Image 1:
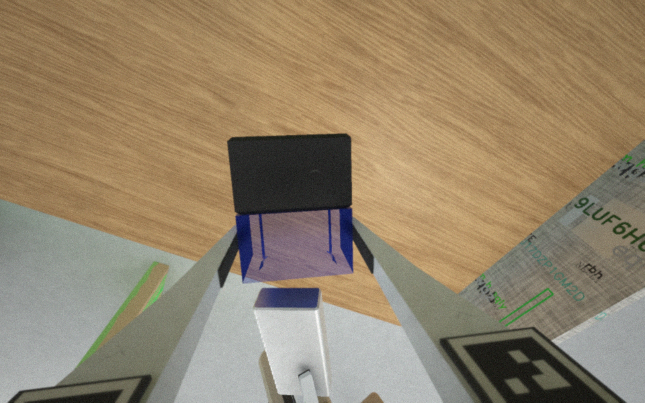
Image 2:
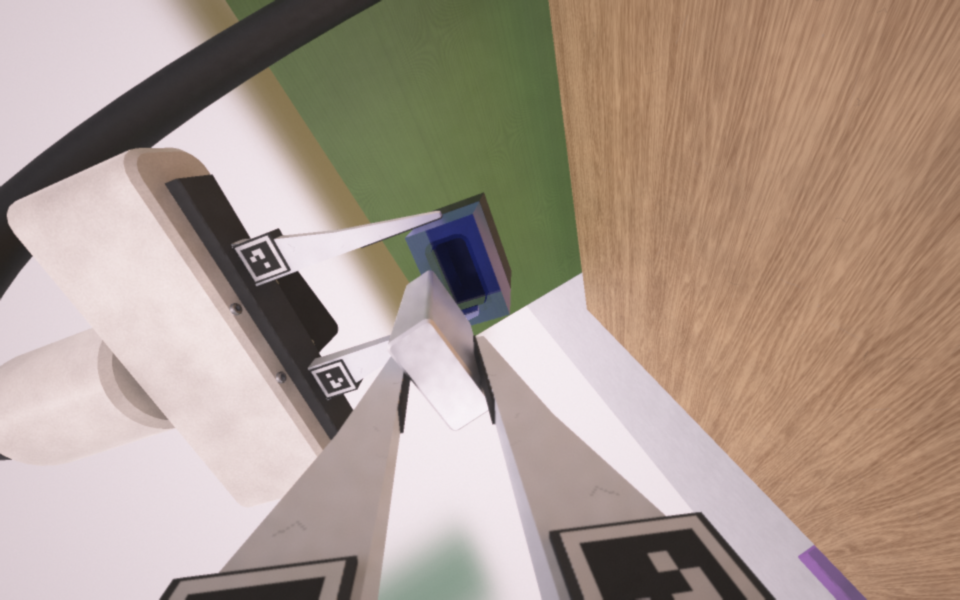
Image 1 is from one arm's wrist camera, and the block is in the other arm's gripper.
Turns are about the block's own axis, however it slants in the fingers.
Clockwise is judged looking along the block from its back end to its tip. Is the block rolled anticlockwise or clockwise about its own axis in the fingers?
anticlockwise
